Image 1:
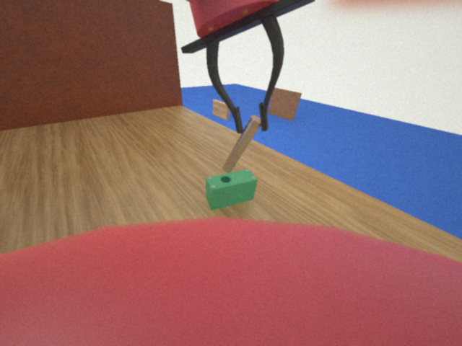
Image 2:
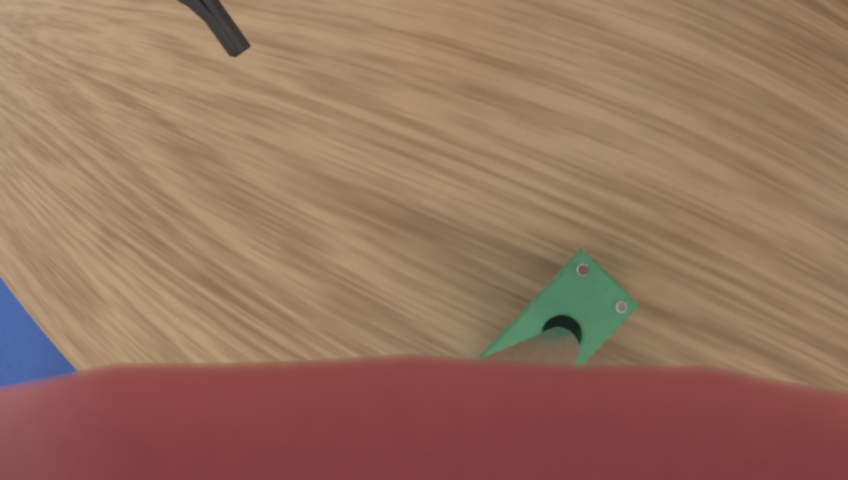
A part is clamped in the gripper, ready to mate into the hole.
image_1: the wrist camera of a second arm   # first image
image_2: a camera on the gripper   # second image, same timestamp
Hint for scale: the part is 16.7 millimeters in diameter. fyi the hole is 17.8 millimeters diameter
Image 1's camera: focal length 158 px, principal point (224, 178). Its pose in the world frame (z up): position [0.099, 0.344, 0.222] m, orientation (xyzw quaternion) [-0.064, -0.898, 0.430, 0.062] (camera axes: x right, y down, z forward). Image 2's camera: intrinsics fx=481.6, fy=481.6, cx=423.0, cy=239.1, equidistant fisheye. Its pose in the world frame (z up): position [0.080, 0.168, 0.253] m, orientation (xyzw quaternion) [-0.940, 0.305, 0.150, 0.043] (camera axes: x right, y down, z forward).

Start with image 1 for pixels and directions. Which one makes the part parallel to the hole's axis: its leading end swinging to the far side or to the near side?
near side
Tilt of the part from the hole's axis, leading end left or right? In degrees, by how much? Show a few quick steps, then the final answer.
Leading end at (226, 169)
50 mm back along its center line: (240, 146)
If it were straight, that would be at (229, 140)
The difference has a component of 12.0 px right
At about 0.69 px/mm, that's 12.0 / 0.69 = 17.4 mm
Its rear end leans asin(17.4 / 50) = 20° that way, so its leading end points left
Answer: left, 20°
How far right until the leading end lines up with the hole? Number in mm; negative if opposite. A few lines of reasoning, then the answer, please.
Leading end at (226, 169), hole at (225, 179)
Gap along the axis ≈ 21.0 mm
Pushed straight in, it lands at (226, 178)
Its miss has a component of 0.2 px right
Scale that way ≈ 0.58 px/mm
Offset = 0.2 / 0.58 = 0.3 mm
Answer: -0.3
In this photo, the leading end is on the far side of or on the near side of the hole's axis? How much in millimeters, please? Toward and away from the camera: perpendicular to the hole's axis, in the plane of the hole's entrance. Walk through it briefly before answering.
Image 1: leading end at (226, 169), hole at (225, 179)
Image 2: leading end at (559, 348), hole at (561, 336)
Let g be the gap along the axis, d the offset away from image 1's camera, and s the offset to the right in image 1
s ≈ 0.3 mm
In image 1 it looks 16.6 mm out along the axis: 0.78 g + 0.63 d = 16.6
In image 2 it looks 4.8 mm out along the axis: 0.21 g + 0.86 d + 0.47 s = 4.8
Solving: g = 21.1 mm, d = 0.3 mm
Answer: far side, 0.3 mm
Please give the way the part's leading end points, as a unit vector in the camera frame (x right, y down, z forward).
[-0.39, 0.62, 0.69]
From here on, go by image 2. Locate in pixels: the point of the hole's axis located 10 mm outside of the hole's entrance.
(560, 341)
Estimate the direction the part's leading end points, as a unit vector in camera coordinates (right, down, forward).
[0.64, -0.02, 0.77]
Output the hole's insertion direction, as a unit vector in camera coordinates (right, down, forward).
[0.31, -0.01, 0.95]
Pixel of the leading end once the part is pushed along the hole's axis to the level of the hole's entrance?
(561, 337)
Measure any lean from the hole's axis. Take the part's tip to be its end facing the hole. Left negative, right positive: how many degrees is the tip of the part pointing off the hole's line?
22°
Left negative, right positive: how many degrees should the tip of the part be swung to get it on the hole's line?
-22°
